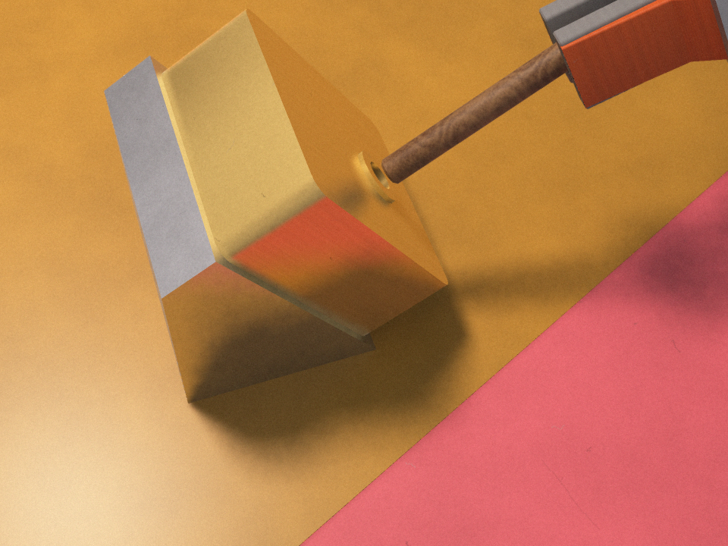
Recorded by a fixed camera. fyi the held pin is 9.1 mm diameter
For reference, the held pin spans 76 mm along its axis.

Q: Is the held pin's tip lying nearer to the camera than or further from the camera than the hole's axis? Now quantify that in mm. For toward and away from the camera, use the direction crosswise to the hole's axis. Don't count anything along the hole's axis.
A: 5.8 mm nearer
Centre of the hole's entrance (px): (380, 175)
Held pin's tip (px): (388, 173)
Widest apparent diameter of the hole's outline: 32 px
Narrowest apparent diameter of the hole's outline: 7 px
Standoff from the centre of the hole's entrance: 3.8 mm
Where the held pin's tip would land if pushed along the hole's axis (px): (378, 179)
